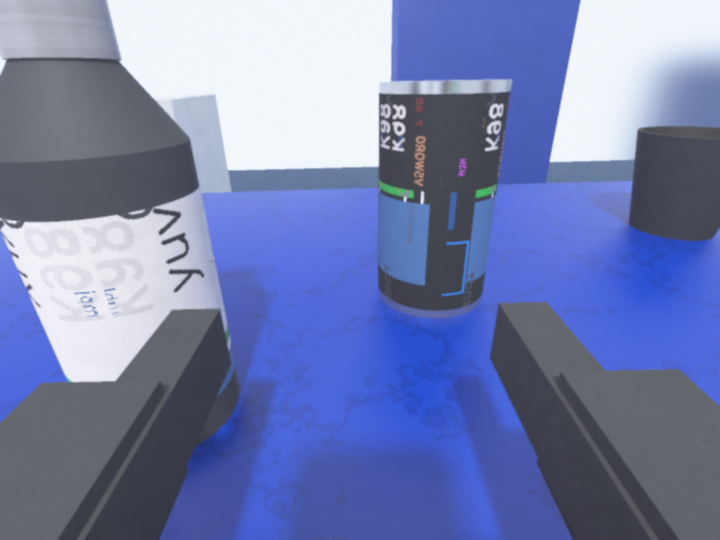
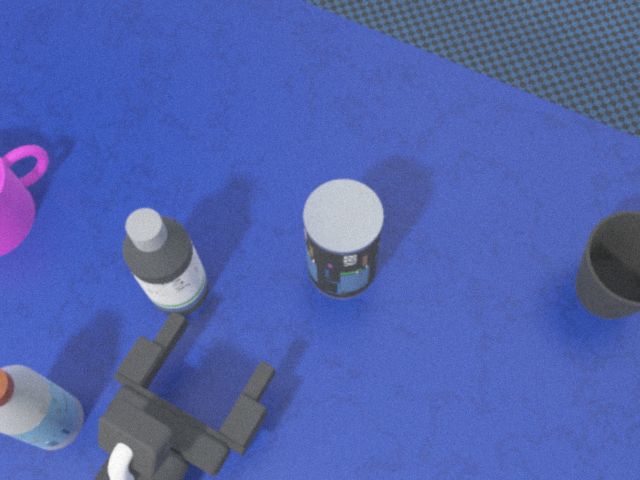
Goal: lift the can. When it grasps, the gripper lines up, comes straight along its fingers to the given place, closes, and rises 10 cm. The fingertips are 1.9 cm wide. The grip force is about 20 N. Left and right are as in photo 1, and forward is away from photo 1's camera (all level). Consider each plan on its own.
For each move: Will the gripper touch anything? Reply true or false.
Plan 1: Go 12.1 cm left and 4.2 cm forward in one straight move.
true
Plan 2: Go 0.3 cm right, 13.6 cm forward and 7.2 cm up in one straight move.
true
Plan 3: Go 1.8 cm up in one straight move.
false
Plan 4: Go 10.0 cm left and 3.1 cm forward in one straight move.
true
